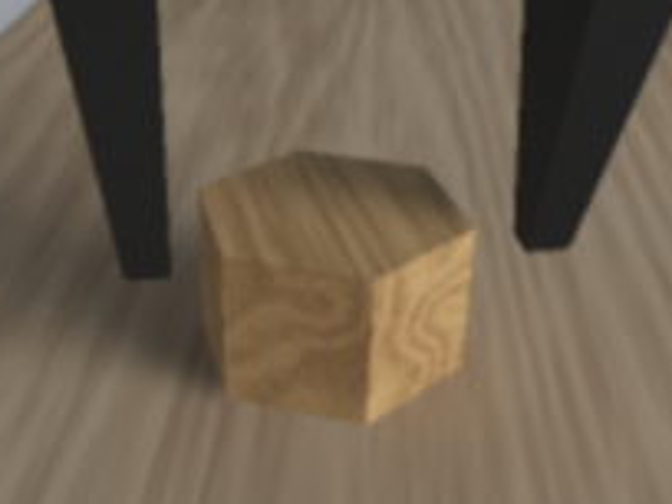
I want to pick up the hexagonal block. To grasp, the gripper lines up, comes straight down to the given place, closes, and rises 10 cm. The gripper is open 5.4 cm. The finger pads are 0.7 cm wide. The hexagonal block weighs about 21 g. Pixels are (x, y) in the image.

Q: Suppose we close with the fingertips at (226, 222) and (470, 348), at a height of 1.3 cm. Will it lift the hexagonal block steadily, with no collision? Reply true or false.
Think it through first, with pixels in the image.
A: Way in: clear.
The fingers overlap it by 1.3 cm from their tips.
Width at the pads: 3.8 cm
Once gripped, the pads press on it head-on.
Weight: about 21 g
Center of mass: (330, 277), 0.1 cm horizontally from the middle of where it's gripped
The pads can hold that.
Answer: true
